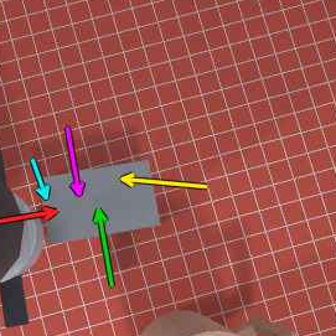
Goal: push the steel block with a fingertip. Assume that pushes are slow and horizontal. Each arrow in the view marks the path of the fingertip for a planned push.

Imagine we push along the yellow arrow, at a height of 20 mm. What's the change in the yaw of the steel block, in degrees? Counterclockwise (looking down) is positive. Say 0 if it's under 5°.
8
